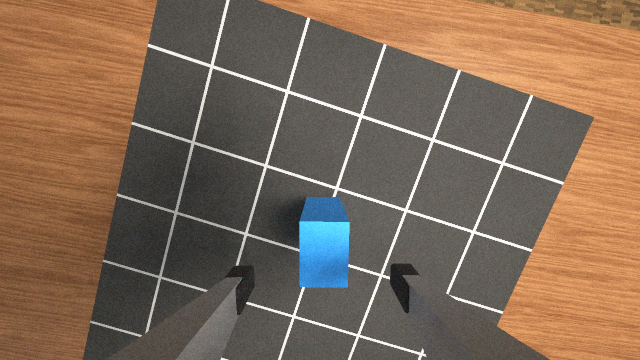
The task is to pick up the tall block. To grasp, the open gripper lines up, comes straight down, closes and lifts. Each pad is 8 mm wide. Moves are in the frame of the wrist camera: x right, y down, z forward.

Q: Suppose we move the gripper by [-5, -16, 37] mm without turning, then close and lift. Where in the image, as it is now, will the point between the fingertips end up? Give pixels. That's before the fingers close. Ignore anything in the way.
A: [313, 223]

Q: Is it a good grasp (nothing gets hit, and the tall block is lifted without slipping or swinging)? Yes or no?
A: Yes

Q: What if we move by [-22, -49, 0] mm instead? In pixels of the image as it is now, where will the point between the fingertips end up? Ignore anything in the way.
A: [272, 166]

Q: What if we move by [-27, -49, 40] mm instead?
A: [279, 169]

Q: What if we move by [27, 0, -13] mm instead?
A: [389, 290]

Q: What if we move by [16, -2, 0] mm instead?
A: [358, 269]

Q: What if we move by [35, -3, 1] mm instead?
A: [399, 268]

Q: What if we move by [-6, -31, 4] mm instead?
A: [309, 205]

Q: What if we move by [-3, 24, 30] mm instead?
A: [316, 295]
